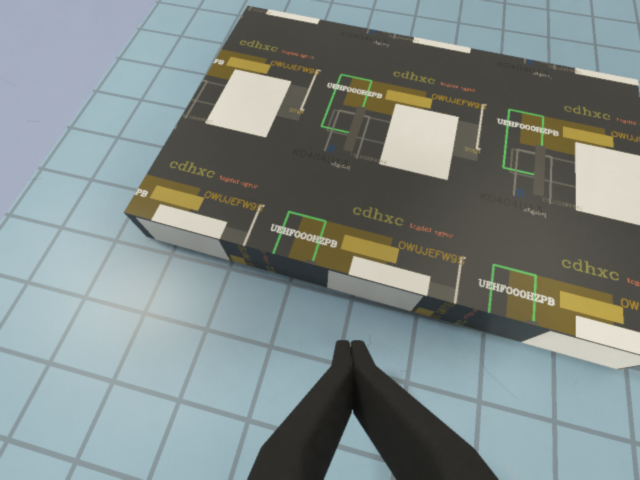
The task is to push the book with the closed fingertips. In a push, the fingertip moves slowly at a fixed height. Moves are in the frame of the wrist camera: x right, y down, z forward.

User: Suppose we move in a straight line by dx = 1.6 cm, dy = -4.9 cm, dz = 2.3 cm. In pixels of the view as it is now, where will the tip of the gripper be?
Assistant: (385, 225)

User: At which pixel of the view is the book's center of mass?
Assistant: (400, 155)

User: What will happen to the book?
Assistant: It slides along with almost no turn.

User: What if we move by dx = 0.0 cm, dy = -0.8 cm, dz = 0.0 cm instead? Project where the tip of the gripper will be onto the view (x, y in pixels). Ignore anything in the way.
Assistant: (350, 339)

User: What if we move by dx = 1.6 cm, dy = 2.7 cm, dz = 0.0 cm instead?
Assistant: (394, 443)

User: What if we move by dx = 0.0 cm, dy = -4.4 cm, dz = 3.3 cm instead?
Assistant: (343, 235)

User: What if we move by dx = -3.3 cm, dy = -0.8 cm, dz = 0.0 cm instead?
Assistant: (253, 342)

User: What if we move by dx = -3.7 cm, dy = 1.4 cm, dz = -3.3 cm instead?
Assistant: (214, 462)
